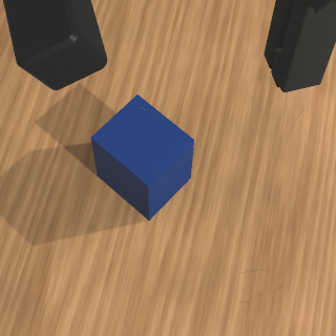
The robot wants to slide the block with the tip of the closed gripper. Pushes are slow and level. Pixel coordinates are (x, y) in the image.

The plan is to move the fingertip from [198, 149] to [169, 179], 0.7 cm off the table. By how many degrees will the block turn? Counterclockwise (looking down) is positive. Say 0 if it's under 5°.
-35
